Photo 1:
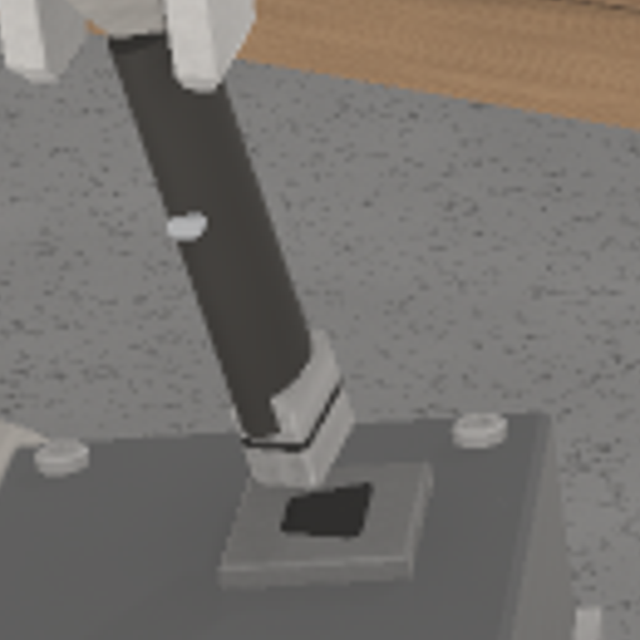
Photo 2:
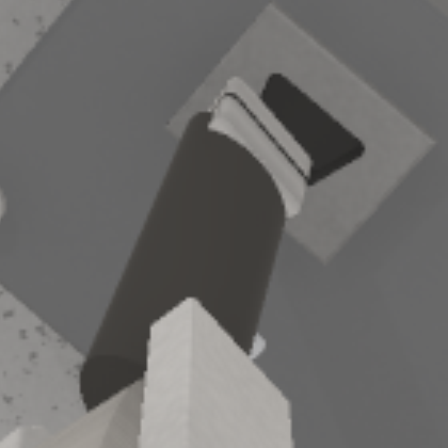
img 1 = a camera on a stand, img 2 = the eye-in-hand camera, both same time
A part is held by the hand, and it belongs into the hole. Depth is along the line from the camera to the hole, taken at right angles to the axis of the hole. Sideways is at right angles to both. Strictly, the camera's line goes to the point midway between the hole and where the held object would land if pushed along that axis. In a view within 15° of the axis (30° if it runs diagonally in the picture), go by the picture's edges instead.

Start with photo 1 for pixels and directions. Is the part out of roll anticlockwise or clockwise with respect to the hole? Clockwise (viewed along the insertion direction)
Clockwise

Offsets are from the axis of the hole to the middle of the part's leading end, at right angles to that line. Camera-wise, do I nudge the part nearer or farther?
nearer

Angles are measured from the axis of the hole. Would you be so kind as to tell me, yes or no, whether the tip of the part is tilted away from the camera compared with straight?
Yes

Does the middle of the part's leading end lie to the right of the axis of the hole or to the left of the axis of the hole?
Left

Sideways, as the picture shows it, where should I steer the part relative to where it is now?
Further right

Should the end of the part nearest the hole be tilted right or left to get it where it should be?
left

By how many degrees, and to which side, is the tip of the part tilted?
10° to the right
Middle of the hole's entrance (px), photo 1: [325, 512]
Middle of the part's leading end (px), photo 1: [302, 457]
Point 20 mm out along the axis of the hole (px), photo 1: [293, 278]
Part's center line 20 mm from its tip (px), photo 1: [228, 243]
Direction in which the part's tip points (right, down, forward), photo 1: [0.31, 0.87, 0.38]
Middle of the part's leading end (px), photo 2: [248, 137]
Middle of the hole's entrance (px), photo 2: [297, 136]
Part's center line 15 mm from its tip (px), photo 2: [218, 223]
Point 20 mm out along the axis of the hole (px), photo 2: [262, 202]
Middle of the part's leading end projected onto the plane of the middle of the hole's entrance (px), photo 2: [254, 127]
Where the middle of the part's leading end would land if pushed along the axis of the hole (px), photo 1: [307, 496]

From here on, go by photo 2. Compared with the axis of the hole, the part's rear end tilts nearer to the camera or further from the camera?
Further

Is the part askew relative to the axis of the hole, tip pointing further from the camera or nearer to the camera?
Nearer
